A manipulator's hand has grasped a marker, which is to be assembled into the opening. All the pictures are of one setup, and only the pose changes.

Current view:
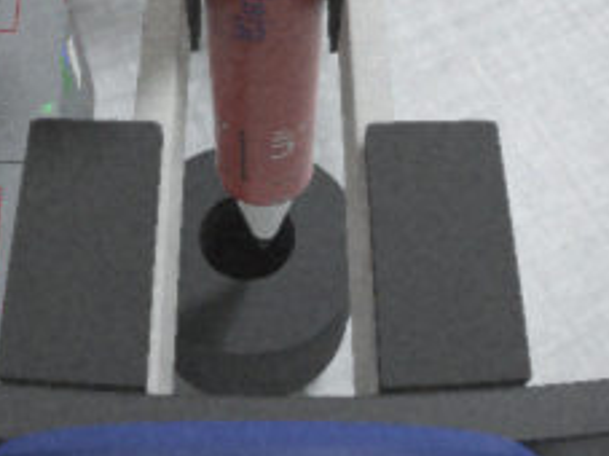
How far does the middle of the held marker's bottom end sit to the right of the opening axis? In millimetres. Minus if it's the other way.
3.9
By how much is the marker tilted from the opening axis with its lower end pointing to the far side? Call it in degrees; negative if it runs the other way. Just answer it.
-3.0
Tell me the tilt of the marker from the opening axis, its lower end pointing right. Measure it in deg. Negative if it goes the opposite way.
0.1
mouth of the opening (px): (247, 236)
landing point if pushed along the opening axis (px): (264, 259)
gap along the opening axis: 8.6 mm

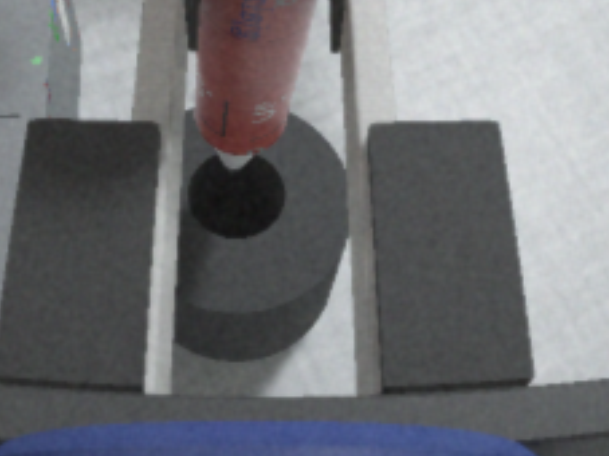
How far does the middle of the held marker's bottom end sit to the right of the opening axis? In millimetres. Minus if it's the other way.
-1.0
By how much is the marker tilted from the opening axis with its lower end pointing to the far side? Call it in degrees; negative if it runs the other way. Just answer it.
5.8
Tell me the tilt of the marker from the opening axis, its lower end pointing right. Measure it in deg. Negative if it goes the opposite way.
-2.6
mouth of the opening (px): (236, 193)
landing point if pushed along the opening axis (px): (232, 174)
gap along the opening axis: 2.5 mm

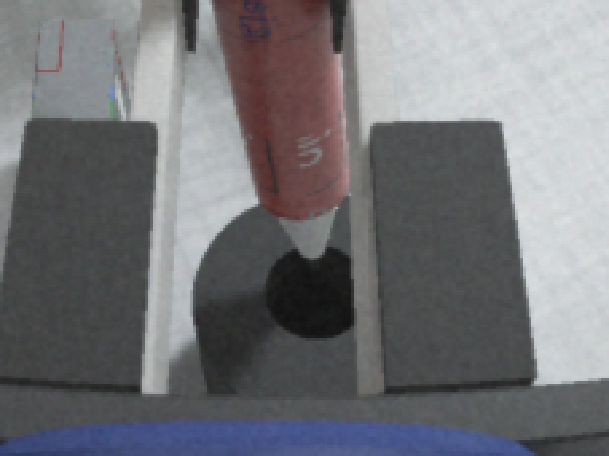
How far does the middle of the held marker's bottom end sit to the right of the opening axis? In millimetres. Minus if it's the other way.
-0.9
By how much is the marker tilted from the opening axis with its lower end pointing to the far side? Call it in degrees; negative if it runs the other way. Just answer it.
-4.6
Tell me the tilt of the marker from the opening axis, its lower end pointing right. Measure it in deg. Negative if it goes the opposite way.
7.6
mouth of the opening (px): (316, 291)
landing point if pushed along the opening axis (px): (314, 270)
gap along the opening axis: 2.3 mm
